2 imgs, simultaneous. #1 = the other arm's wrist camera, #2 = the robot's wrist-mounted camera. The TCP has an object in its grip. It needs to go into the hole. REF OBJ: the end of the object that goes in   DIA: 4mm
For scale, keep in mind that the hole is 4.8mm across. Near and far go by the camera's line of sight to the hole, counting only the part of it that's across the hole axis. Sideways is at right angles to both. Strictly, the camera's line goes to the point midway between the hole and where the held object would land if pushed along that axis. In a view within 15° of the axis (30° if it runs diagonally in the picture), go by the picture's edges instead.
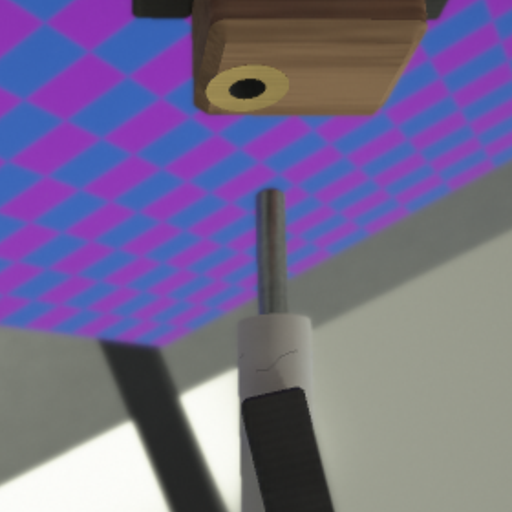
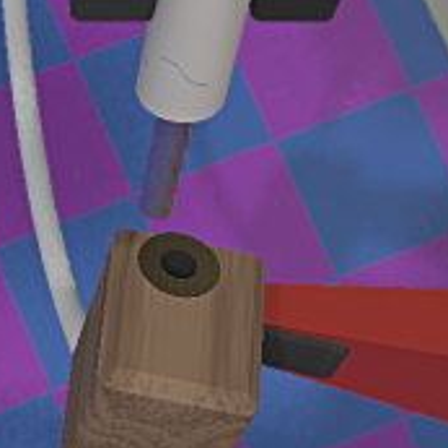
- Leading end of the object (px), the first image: (269, 191)
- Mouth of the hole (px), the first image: (247, 88)
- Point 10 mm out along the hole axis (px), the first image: (250, 157)
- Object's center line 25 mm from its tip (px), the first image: (275, 374)
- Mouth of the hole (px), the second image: (179, 264)
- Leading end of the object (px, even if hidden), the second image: (154, 211)
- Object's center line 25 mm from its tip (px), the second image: (192, 36)
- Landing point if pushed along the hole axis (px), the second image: (129, 276)
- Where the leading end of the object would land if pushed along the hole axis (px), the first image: (266, 114)
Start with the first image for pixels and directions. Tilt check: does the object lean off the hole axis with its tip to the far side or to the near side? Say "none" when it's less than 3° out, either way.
Near side
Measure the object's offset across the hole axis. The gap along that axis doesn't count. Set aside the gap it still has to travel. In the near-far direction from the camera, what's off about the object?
It's too far from the camera.
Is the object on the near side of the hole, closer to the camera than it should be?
No
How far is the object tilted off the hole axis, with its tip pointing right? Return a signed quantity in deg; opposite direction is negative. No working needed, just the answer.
1
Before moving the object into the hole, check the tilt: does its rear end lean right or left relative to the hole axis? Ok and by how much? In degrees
Left, 1°
